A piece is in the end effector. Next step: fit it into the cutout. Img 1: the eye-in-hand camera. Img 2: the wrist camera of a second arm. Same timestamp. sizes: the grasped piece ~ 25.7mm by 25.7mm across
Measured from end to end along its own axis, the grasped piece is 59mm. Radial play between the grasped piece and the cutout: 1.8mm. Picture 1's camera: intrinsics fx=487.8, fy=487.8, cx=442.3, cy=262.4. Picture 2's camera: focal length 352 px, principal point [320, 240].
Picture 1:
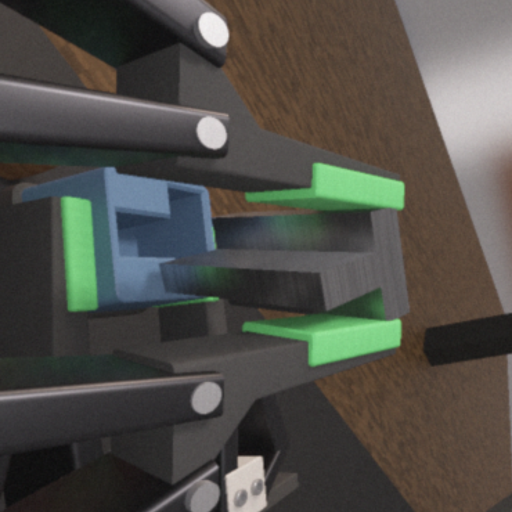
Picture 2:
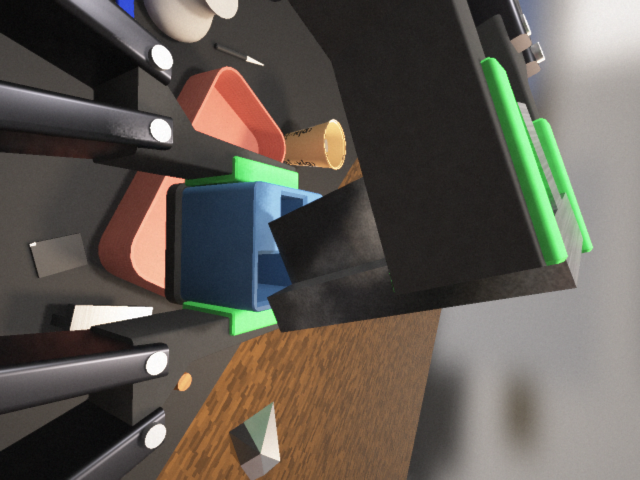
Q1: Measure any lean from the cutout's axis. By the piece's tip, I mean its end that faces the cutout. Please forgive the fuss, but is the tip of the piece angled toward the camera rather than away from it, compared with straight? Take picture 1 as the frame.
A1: No

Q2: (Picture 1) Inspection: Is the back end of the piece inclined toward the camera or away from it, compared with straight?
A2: The back end is inclined 18° toward the camera.

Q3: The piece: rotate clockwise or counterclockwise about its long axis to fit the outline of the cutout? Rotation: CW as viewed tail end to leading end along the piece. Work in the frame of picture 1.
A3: clockwise

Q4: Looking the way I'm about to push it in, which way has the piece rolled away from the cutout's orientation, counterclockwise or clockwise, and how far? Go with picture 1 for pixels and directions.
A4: Counterclockwise, 14°.

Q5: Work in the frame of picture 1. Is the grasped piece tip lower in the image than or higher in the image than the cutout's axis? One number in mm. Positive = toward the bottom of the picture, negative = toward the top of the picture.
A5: 9.7

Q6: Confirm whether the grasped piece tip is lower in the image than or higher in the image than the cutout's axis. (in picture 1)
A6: lower

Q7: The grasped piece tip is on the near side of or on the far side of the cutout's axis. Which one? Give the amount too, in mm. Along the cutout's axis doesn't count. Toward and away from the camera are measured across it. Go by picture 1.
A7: 3.0 mm to the far side

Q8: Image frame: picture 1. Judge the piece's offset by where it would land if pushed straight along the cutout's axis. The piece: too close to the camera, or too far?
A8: Too far

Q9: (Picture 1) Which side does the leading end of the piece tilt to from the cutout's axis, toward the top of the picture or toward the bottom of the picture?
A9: up

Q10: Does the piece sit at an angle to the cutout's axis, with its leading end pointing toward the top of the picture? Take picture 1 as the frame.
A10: yes

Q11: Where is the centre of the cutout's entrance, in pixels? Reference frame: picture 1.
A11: [169, 237]

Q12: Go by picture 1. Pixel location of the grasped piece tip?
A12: [207, 265]

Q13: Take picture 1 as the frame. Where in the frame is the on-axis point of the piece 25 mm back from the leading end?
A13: [265, 268]

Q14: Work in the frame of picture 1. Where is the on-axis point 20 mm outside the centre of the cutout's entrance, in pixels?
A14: [229, 224]

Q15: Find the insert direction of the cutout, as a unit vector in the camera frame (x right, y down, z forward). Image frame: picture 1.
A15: [-0.95, 0.15, 0.27]

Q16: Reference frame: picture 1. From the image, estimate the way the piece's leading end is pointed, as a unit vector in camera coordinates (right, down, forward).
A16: [-0.84, -0.03, 0.54]

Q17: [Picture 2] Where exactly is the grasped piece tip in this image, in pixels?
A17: [296, 265]

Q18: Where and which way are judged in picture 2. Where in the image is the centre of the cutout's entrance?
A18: [293, 246]

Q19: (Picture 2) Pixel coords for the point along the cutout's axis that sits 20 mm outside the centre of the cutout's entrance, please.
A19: [354, 248]

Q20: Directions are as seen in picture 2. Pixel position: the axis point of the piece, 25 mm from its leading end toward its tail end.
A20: [373, 239]

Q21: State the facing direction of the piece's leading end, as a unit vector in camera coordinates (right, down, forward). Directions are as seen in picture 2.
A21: [-0.71, 0.27, 0.65]

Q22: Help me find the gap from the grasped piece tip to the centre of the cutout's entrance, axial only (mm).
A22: 7.4

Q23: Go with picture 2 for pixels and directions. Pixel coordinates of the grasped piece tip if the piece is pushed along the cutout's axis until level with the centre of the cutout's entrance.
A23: [274, 263]

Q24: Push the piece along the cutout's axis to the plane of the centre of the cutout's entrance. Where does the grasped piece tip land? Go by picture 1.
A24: [186, 269]

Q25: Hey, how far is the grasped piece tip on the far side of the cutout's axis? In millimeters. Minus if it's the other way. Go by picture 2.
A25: -8.6

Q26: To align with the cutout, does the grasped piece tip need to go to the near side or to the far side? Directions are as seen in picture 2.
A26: far side
